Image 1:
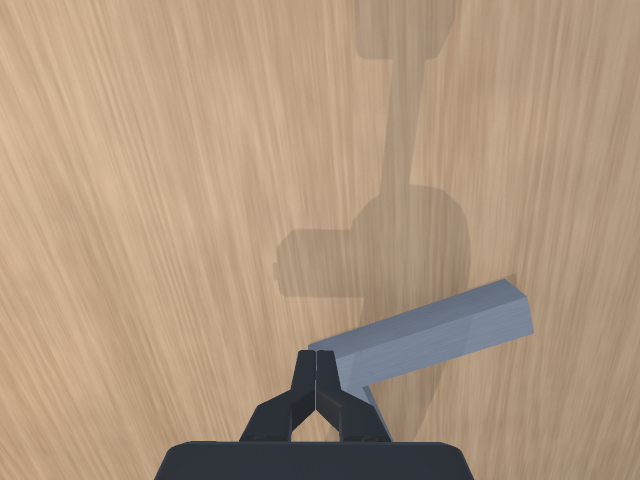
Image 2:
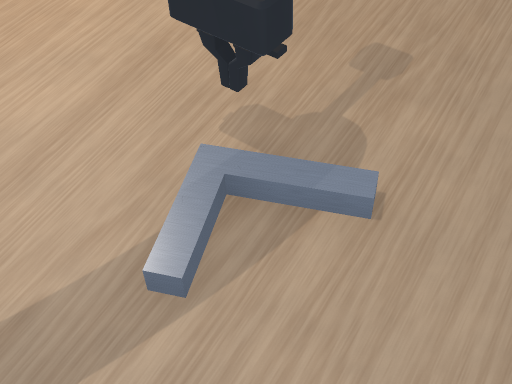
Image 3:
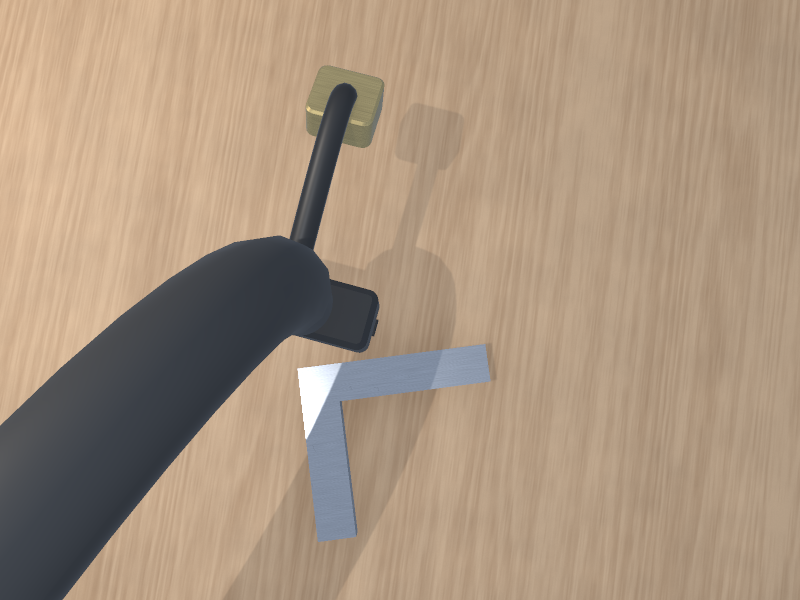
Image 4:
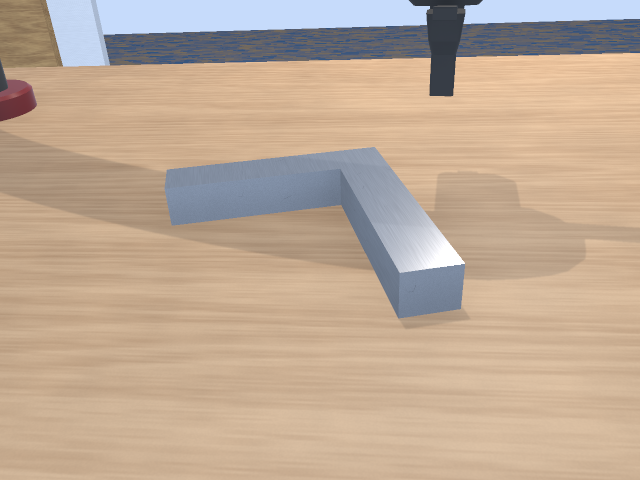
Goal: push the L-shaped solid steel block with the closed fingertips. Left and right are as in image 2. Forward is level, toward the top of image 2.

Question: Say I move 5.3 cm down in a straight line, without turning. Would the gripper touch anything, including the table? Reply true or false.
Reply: false
